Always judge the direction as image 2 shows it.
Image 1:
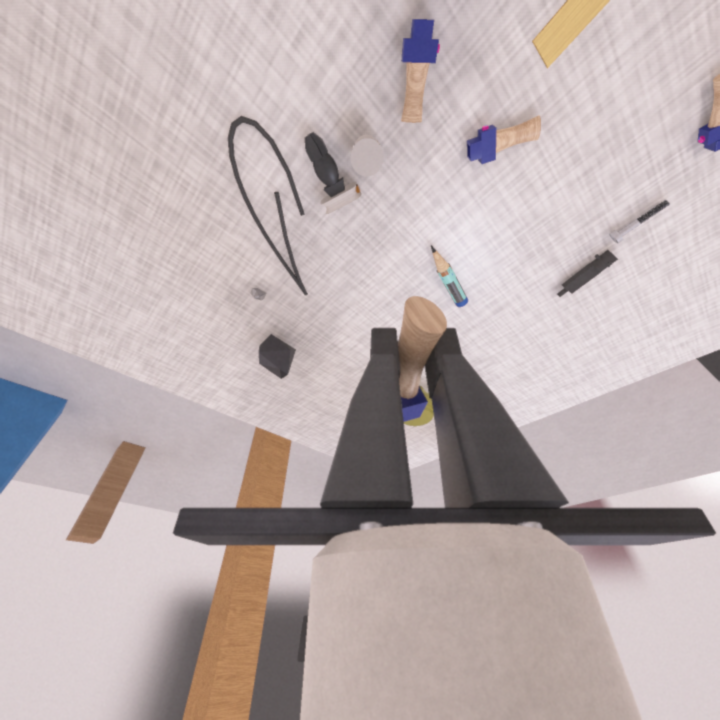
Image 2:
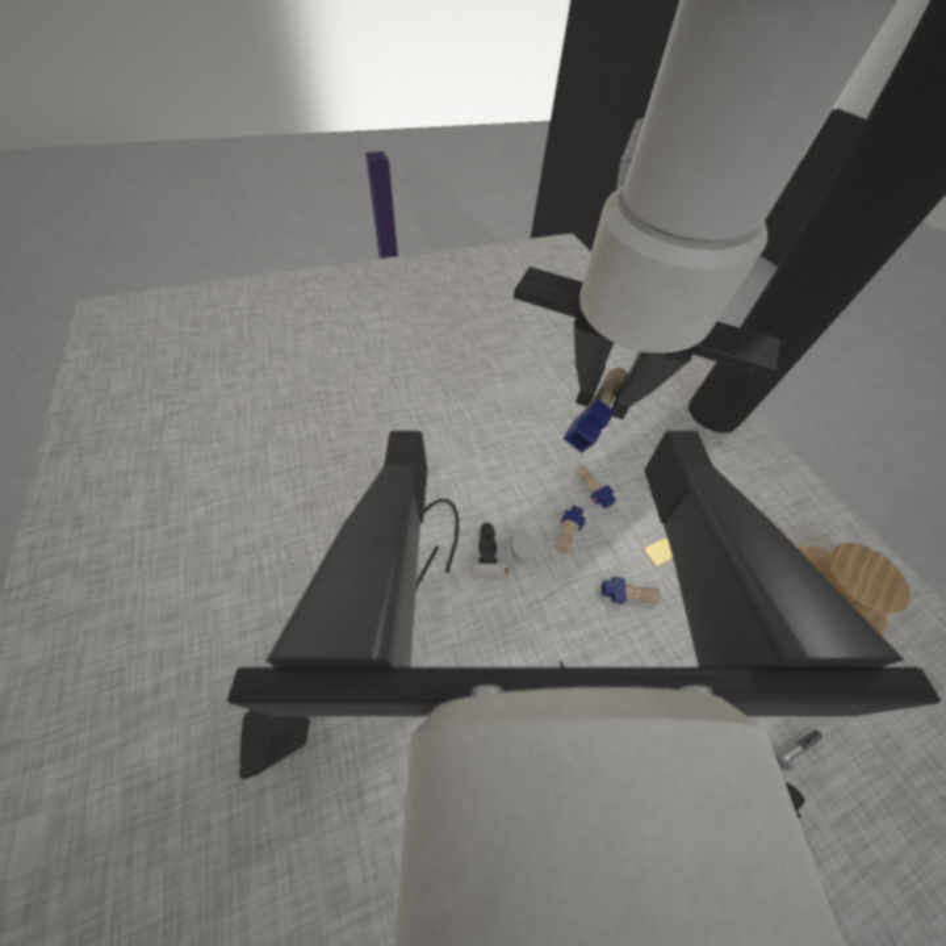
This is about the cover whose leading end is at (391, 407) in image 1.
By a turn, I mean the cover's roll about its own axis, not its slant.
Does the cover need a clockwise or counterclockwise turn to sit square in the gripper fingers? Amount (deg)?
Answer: 20° counterclockwise
